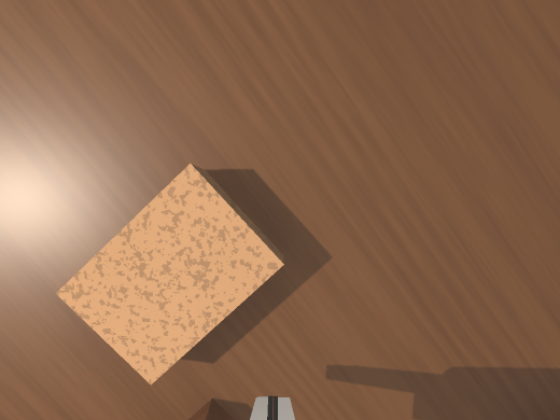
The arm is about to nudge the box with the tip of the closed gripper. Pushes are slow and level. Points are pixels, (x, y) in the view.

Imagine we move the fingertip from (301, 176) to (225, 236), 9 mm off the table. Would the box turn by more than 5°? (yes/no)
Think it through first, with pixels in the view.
In the view, it goes mostly left.
The center of mass is at (178, 272).
The push's line passes through the center of mass.
Pushing left, through the center of mass, slides it with almost no turn.
Answer: no
